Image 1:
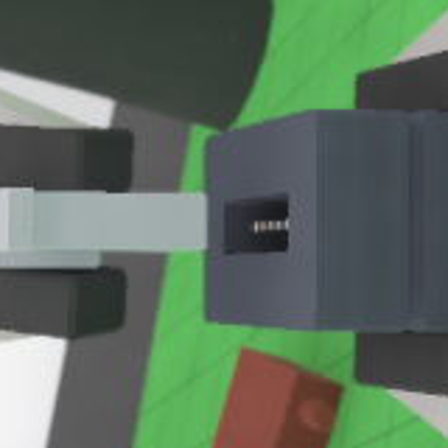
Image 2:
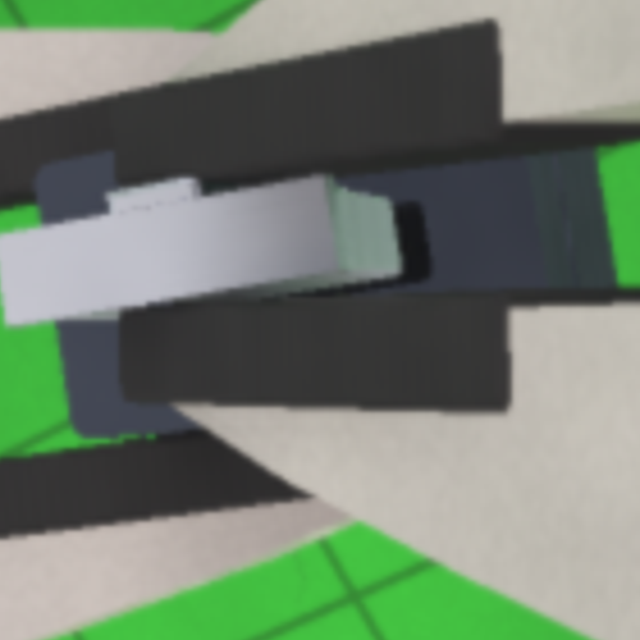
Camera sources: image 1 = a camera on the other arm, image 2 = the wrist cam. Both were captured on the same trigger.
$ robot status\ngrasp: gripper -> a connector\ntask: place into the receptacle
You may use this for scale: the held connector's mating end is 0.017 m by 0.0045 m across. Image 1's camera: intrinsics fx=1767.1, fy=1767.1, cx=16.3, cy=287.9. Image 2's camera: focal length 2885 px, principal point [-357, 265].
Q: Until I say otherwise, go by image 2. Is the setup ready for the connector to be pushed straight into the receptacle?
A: Yes. It's lined up and straight, so push it straight in.

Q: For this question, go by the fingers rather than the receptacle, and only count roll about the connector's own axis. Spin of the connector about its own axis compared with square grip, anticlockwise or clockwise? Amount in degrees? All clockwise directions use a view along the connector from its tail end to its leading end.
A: anticlockwise, 8°

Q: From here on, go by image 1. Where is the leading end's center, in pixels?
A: [180, 224]

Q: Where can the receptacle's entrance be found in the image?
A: [253, 225]

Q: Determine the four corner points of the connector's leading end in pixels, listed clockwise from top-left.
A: [154, 202], [209, 193], [209, 249], [154, 252]

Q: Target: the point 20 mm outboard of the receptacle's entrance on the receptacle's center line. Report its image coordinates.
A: [25, 223]

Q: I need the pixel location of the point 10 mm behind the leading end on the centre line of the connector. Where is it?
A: [65, 223]

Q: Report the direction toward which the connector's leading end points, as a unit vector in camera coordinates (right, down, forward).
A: [0.98, 0.00, 0.19]

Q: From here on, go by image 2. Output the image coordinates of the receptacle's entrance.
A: [284, 264]

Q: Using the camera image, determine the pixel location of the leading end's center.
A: [252, 260]

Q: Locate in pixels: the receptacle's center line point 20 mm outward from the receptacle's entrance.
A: [178, 254]

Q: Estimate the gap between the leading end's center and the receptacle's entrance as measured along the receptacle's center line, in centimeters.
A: 0.66 cm

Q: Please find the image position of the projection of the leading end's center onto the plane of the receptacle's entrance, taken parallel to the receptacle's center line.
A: [285, 263]

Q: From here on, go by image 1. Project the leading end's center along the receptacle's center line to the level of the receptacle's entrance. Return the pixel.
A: [253, 225]
